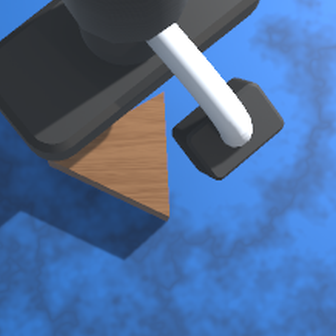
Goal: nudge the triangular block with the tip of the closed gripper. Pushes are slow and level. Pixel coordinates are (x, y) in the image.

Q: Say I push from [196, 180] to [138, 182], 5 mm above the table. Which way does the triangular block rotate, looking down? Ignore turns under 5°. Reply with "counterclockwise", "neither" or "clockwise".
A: clockwise
